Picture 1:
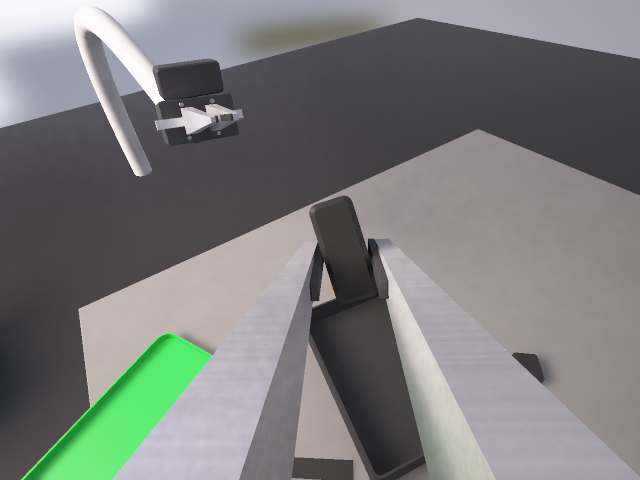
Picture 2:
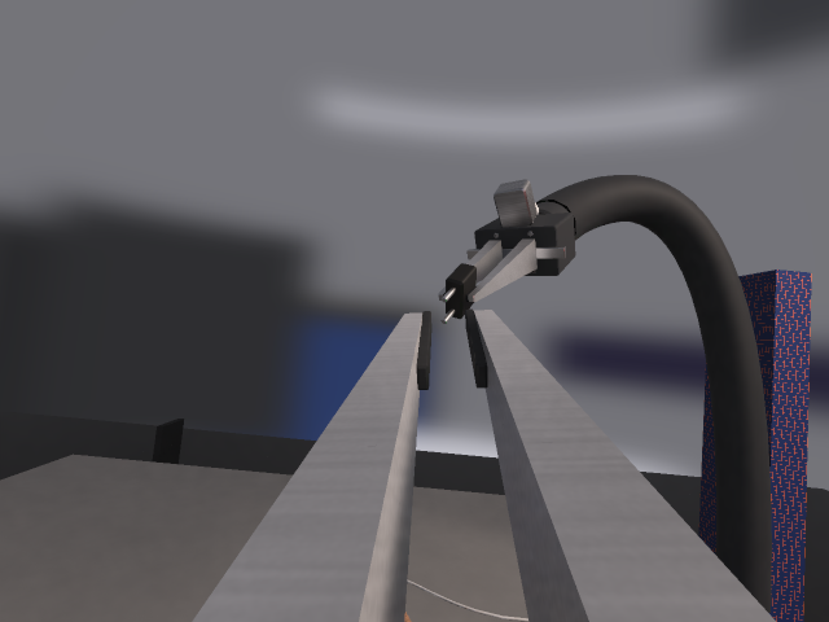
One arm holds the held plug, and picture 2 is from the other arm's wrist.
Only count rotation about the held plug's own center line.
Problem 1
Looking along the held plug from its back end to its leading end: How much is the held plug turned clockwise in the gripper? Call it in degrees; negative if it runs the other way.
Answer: -14.8

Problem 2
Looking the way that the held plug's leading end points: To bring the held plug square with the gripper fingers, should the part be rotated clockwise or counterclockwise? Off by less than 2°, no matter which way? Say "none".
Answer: Clockwise

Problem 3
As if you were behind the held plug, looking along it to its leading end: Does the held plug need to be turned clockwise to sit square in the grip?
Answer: Yes

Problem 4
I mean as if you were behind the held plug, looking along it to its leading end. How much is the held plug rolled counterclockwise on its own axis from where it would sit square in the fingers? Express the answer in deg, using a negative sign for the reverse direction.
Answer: 14.8
